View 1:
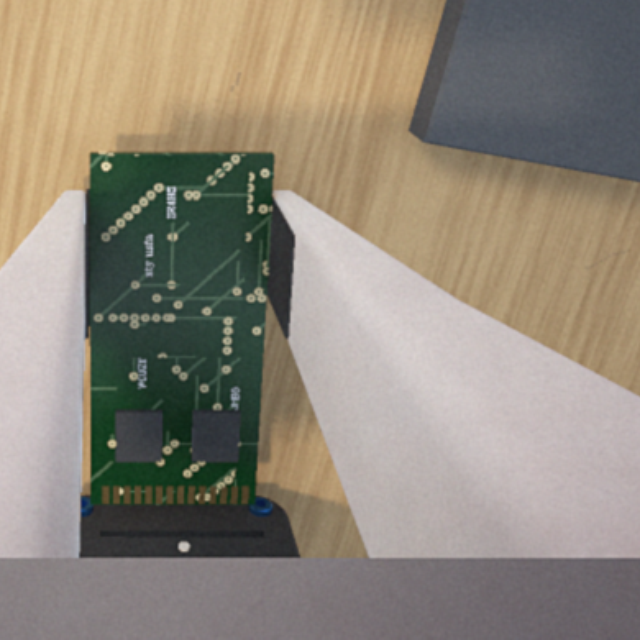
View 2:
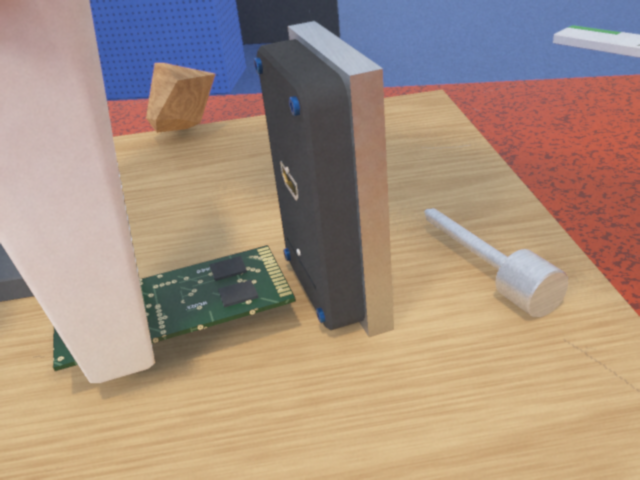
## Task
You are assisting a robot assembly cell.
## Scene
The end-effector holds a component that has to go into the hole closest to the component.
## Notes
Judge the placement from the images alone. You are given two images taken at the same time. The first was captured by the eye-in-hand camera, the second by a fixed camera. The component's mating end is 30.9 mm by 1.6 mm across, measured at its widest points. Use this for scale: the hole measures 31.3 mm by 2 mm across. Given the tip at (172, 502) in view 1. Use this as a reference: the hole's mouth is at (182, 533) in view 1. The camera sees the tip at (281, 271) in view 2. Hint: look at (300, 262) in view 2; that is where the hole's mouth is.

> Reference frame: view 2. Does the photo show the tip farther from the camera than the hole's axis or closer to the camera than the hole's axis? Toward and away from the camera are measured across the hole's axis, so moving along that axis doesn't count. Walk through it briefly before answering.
View 2: tip at (281, 271), hole at (300, 262)
View 1: tip at (172, 502), hole at (182, 533)
Let g be the gap along the axis, d the offset away from view 2's camera, and s the offset downward in view 2
s ≈ 1.1 mm
In view 2 it looks 6.5 mm out along the axis: 0.98 g + 0.19 d = 6.5
In view 1 it looks -2.0 mm across the axis (right is positive): 0.74 d - 0.67 s = -2.0
Solving: g = 7.0 mm, d = -1.7 mm
Answer: Closer
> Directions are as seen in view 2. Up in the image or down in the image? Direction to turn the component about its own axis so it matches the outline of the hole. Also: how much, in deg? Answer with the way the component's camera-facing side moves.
0 deg
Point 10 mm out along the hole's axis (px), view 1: (183, 488)
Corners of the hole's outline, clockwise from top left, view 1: (100, 529), (263, 529), (265, 537), (100, 536)
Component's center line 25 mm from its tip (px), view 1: (175, 384)
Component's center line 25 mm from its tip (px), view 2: (202, 293)
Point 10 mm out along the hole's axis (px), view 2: (270, 270)
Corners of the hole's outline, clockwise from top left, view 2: (286, 235), (316, 287), (316, 292), (287, 240)
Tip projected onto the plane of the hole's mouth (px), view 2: (302, 265)
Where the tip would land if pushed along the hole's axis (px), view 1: (171, 533)
